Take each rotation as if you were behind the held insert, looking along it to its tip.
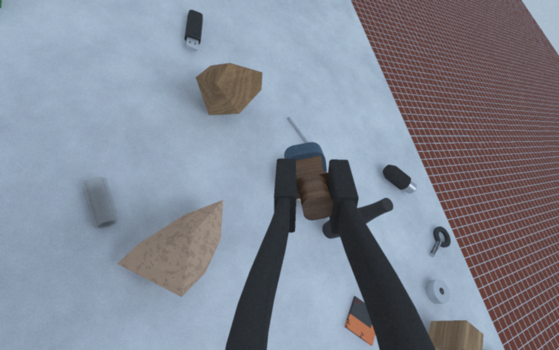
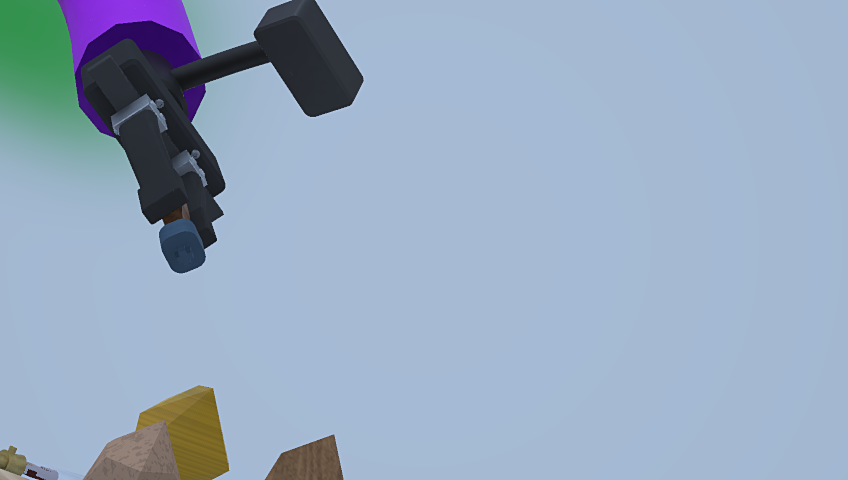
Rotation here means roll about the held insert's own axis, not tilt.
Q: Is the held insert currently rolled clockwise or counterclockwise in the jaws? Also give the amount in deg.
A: Counterclockwise, 10°
